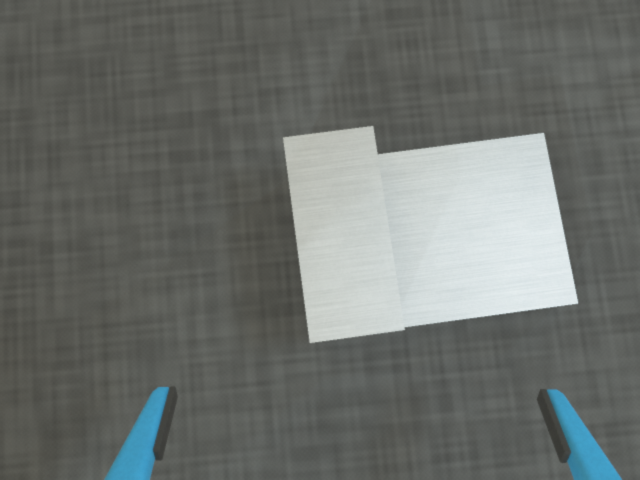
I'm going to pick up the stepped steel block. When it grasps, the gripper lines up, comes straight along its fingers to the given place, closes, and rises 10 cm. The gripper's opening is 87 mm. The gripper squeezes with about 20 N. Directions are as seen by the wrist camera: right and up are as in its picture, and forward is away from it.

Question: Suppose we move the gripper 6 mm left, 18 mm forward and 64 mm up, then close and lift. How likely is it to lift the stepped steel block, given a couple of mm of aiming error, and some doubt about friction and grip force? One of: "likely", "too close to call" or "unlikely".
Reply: unlikely
